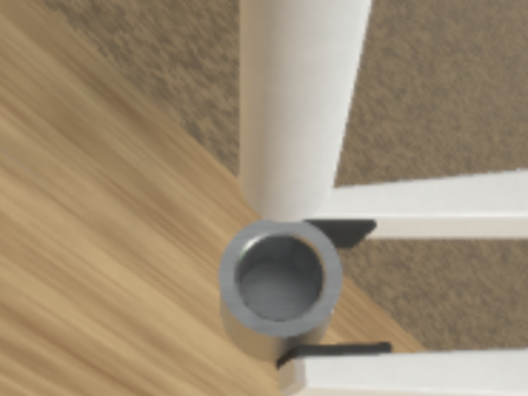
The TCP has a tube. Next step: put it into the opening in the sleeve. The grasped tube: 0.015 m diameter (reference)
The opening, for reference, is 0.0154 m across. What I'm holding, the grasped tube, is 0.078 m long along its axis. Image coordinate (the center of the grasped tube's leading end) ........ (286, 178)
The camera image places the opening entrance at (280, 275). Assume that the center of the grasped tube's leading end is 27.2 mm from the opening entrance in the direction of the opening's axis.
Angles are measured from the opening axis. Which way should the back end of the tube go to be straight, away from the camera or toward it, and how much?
Toward the camera, 2 degrees.
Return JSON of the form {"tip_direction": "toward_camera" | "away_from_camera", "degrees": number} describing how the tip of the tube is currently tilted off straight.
{"tip_direction": "toward_camera", "degrees": 2}
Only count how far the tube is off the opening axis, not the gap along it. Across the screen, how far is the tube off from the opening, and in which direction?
1 mm to the left
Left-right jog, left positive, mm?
-1 mm
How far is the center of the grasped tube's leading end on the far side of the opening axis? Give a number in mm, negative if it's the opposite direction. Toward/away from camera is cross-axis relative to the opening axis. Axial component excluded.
9
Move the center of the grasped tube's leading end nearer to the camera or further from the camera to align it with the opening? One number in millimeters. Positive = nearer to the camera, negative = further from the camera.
9
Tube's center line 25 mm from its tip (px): (293, 111)
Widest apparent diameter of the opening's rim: 87 px
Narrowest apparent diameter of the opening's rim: 84 px
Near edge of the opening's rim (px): (274, 317)
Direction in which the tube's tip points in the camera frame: [-0.03, 0.41, 0.91]
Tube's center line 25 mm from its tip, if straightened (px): (294, 118)
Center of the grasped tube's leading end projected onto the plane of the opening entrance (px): (279, 228)
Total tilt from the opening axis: 2 deg
